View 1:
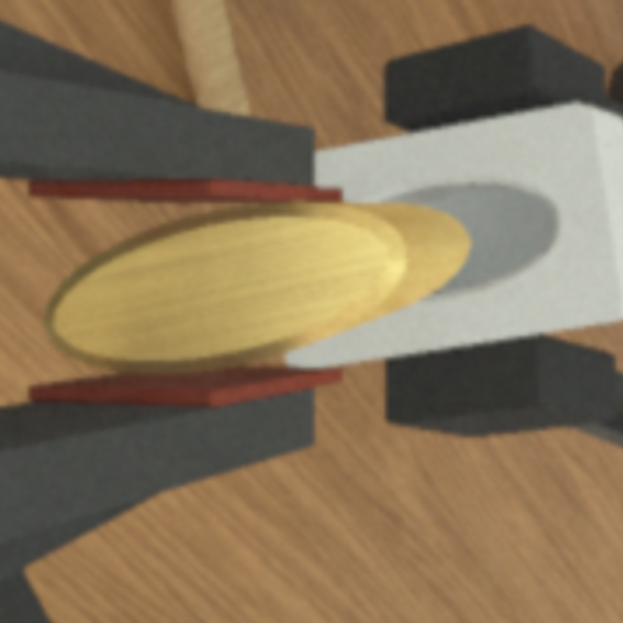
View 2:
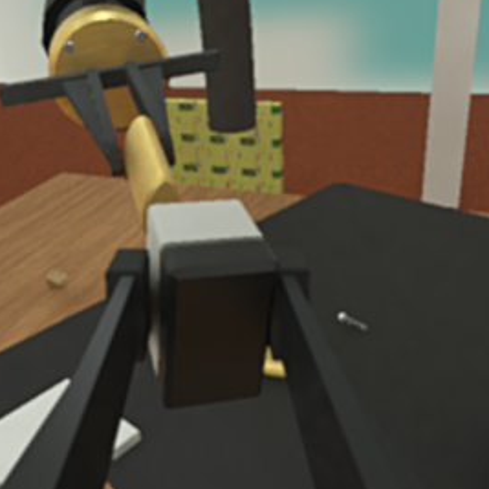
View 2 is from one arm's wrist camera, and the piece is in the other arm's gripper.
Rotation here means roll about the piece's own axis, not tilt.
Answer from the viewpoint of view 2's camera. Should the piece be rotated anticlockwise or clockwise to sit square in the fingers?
anticlockwise
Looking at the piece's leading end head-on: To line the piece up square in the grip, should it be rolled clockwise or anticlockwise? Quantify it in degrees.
12° anticlockwise
